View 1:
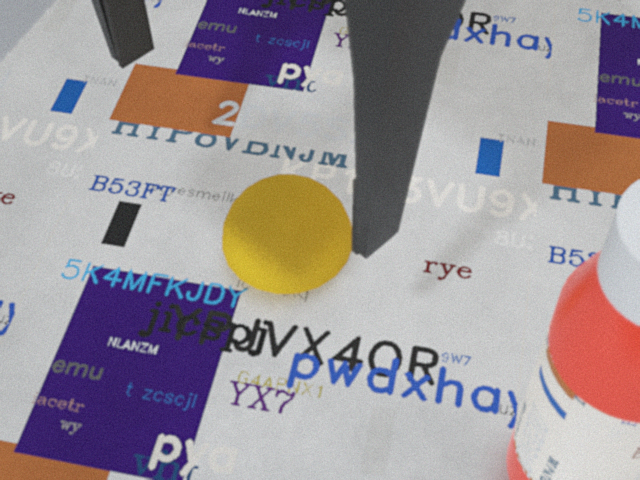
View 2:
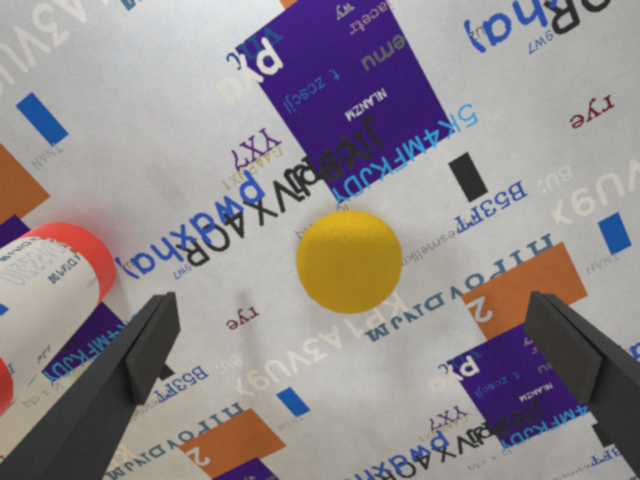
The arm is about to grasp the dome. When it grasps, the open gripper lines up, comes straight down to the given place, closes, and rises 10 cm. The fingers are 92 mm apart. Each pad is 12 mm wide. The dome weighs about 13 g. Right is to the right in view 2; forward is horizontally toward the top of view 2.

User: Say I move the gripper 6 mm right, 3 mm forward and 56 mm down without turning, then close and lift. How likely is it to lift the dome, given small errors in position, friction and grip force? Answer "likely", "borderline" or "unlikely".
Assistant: unlikely

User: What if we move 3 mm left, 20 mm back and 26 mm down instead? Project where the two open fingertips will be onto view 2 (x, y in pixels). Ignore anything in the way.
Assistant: [200, 319] and [473, 319]

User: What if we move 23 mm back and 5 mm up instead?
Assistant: [183, 391] and [519, 390]

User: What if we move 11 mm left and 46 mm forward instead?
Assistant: [103, 132] and [517, 132]

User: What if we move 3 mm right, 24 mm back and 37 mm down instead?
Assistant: [223, 312] and [476, 311]

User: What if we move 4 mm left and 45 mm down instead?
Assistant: [202, 242] and [458, 242]
